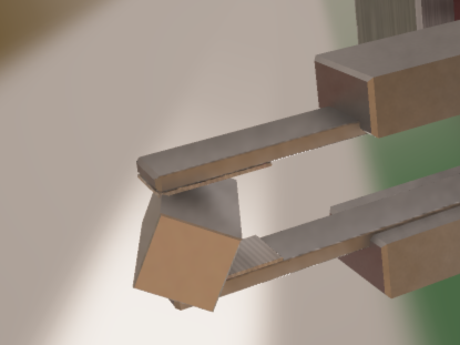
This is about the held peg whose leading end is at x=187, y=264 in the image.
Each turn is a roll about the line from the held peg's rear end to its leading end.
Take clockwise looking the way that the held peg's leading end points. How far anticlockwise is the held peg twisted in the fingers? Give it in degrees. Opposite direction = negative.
27
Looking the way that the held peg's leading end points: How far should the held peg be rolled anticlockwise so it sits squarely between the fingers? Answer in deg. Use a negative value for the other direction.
-27
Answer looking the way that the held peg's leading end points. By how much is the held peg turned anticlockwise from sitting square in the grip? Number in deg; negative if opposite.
27
